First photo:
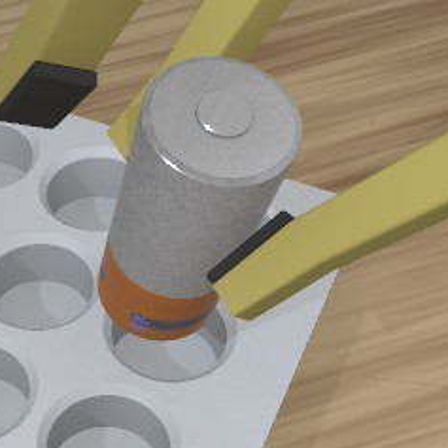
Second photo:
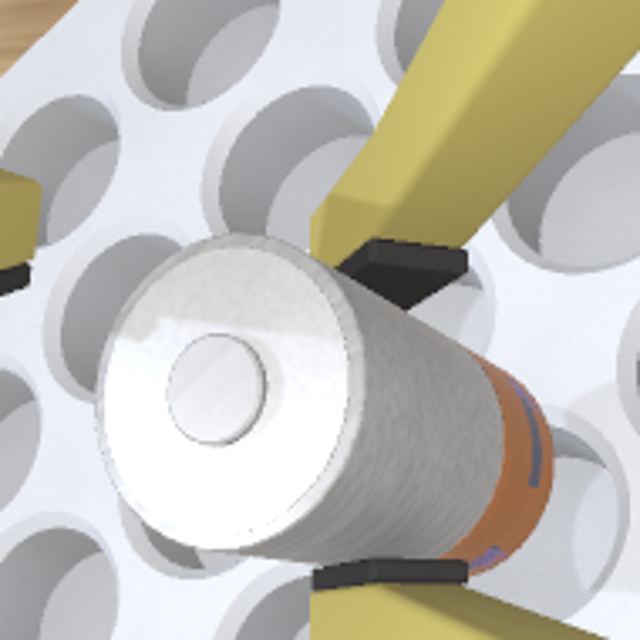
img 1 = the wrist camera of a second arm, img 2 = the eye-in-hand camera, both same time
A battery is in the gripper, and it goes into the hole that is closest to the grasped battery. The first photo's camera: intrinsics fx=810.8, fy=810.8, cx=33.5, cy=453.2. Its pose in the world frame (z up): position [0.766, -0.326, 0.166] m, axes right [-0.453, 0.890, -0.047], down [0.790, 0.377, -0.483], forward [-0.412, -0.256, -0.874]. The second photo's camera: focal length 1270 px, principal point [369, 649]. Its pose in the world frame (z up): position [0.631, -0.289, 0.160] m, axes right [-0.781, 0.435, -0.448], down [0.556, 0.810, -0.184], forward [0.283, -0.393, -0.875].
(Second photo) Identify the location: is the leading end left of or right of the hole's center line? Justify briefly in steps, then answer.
Leading end at [448, 469], hole at [509, 519]
Gap along the axis ≈ 12.6 mm
Pushed straight in, it lands at [487, 500]
Its miss has a component of 21.8 px left
Scale that way ≈ 7.59 px/mm
Offset = 21.8 / 7.59 = 2.9 mm
Final answer: Left

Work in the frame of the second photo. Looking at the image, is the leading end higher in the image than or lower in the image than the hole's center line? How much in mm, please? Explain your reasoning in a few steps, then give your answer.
Leading end at [448, 469], hole at [509, 519]
Gap along the axis ≈ 12.6 mm
Pushed straight in, it lands at [487, 500]
Its miss has a component of 22.0 px up in the image
Scale that way ≈ 7.64 px/mm
Offset = 22.0 / 7.64 = 2.9 mm
Final answer: 2.9 mm higher

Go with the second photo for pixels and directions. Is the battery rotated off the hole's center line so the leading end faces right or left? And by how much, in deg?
1 degree left

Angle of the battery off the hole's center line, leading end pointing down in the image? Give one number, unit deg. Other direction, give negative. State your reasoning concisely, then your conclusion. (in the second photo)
Leading end at [448, 469]
50 mm back along its center line: [220, 391]
If it were straight, that would be at [211, 284]
The difference has a component of 104.9 px down in the image
At about 11.3 px/mm, that's 104.9 / 11.3 = 9.3 mm
Its tail end leans asin(9.3 / 50) = 11° that way, so its leading end points up in the image
Final answer: -11
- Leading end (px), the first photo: [156, 288]
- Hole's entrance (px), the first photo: [169, 326]
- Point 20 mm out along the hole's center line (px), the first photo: [179, 266]
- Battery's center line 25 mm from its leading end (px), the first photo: [184, 216]
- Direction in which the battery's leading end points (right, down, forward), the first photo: [-0.07, 0.35, 0.94]
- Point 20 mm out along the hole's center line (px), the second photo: [446, 469]
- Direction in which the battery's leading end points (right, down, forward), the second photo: [0.43, 0.00, 0.90]
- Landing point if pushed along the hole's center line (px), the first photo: [152, 324]

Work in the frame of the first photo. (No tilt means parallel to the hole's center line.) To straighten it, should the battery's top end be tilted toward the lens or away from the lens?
Away from the lens, 7 degrees.
